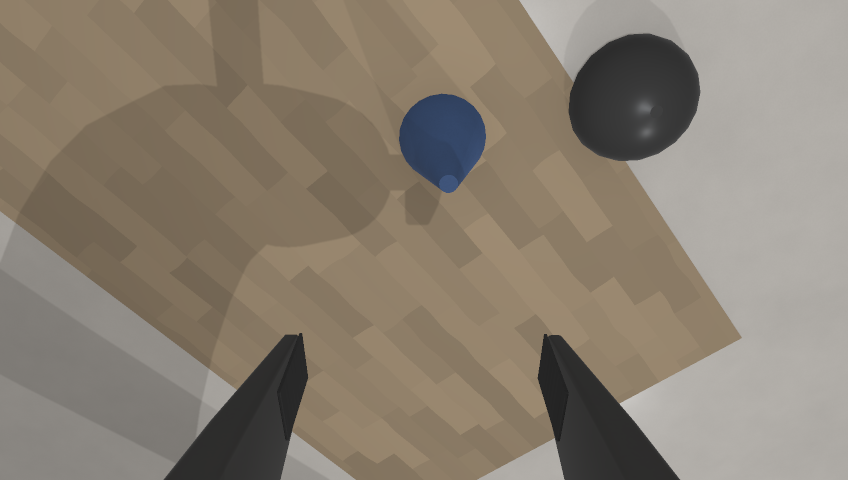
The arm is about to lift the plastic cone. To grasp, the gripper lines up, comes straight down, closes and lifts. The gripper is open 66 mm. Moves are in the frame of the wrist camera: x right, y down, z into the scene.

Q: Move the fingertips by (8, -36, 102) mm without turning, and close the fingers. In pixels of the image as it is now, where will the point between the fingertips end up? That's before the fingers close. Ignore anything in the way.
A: (439, 232)

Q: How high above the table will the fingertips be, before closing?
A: 55 mm

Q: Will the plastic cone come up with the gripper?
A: No
